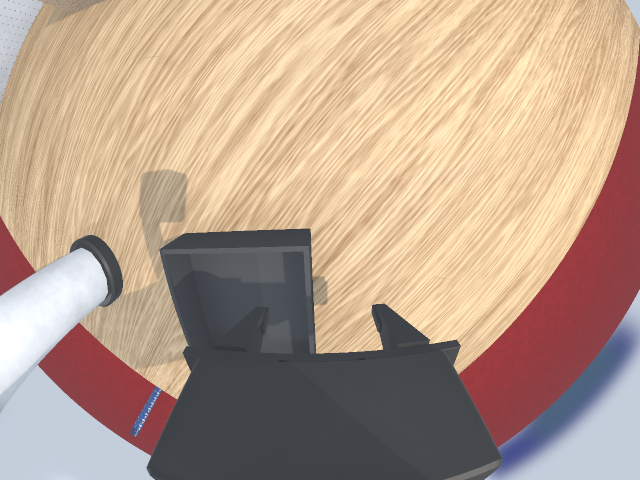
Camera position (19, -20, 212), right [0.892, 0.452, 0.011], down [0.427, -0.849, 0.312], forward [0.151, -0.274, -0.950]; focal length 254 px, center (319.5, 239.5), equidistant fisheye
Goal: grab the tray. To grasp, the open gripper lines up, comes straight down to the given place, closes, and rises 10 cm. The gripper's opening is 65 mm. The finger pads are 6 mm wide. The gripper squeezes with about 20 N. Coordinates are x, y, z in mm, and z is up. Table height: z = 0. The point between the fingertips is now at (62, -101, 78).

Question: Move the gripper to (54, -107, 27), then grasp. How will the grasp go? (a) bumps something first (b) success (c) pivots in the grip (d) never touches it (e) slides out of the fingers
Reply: b
